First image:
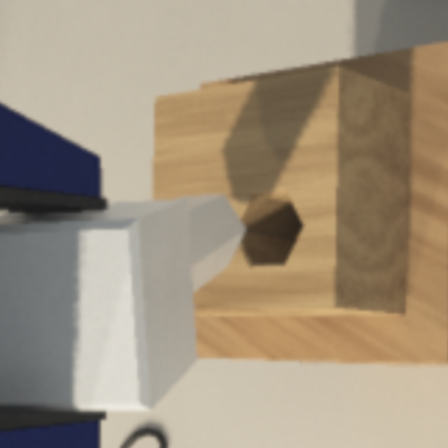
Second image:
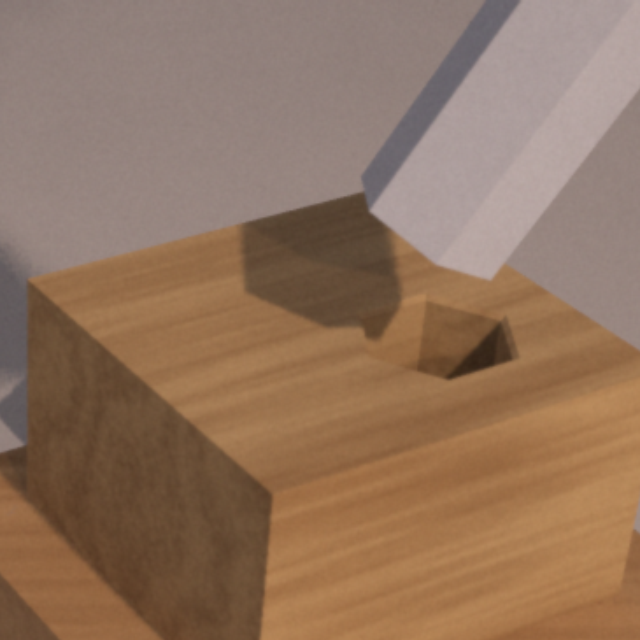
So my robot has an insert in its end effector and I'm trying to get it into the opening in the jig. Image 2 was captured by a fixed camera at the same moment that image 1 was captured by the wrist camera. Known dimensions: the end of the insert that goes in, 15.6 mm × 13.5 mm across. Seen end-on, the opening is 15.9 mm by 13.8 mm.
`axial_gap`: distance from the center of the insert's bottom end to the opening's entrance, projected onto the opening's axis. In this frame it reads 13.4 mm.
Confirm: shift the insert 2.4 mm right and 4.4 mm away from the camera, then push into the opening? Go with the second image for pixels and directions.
No. Tilt the insert's tail end 29° left and 8° towards the camera, pivoting on its tip. Then make that move, and push it straight in.
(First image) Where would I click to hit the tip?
(205, 231)
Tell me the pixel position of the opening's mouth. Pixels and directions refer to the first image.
(267, 227)
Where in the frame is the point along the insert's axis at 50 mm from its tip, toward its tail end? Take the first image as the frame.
(142, 266)
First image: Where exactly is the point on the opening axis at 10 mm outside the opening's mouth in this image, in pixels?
(236, 222)
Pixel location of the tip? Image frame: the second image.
(425, 228)
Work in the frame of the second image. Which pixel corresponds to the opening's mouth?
(436, 335)
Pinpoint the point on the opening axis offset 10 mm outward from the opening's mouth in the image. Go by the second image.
(449, 242)
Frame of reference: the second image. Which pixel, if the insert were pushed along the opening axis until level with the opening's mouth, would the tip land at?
(409, 354)
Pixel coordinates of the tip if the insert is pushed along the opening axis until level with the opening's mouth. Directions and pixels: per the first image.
(247, 238)
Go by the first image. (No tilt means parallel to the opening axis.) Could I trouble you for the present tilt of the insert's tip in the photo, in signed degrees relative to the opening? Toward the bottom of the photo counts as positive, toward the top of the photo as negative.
-8°
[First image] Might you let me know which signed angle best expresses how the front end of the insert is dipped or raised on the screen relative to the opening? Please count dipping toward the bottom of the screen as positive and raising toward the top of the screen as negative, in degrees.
-8°
